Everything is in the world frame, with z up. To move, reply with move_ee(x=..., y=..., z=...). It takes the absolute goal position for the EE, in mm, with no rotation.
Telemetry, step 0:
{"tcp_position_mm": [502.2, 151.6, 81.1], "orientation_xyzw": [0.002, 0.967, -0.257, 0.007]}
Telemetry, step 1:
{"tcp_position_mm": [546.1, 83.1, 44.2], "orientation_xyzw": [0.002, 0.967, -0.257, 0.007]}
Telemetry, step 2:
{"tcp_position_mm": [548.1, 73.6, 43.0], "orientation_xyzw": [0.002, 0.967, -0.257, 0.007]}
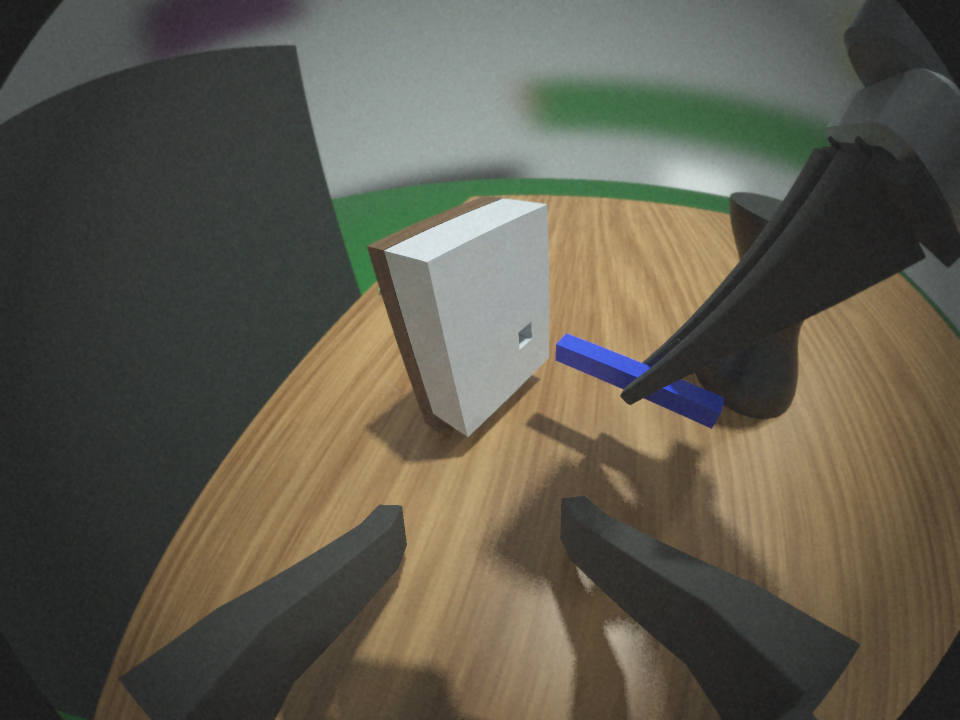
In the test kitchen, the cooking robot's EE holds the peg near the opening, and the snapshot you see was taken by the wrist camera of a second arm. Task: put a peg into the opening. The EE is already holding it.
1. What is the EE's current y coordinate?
73.6

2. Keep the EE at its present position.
move_ee(x=548.1, y=73.6, z=43.0)

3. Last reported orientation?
[0.002, 0.967, -0.257, 0.007]

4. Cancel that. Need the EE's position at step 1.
[546.1, 83.1, 44.2]
